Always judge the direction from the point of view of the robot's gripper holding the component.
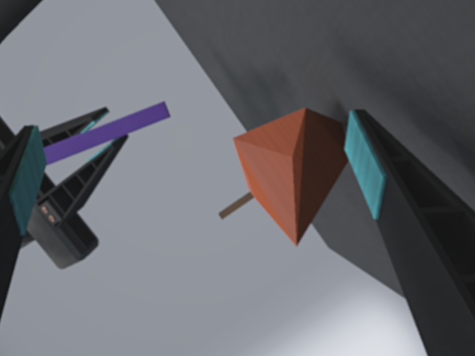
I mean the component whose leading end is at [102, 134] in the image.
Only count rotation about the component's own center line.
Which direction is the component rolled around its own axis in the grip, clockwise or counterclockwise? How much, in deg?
counterclockwise, 16°

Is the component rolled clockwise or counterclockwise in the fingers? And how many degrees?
counterclockwise, 16°
